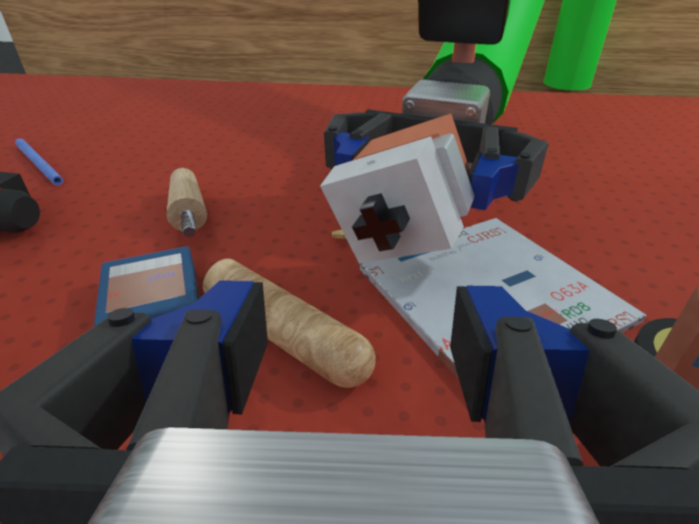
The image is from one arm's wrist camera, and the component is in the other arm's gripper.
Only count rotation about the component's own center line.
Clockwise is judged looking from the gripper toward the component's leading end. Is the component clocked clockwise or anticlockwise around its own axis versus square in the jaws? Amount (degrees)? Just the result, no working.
Clockwise, 25 deg
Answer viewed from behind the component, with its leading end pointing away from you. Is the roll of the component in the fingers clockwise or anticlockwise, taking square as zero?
Clockwise
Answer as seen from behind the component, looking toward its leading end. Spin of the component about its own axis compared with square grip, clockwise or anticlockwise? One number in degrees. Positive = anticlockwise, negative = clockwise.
-25
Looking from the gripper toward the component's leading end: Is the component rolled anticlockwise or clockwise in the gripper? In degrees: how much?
Clockwise, 25 deg
